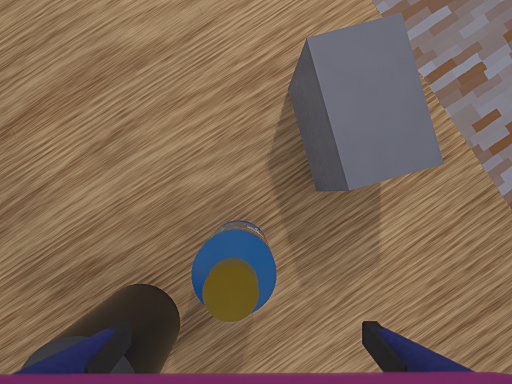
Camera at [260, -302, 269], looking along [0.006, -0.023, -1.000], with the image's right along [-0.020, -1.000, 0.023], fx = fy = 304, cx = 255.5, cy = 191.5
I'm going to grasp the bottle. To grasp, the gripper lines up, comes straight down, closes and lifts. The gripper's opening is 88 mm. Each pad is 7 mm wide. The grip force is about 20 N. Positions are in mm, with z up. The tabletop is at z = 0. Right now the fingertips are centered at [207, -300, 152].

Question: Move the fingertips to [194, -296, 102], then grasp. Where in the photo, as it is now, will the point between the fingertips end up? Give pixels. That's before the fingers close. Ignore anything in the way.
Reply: [239, 315]

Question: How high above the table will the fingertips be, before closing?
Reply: 102 mm

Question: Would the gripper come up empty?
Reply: Yes.
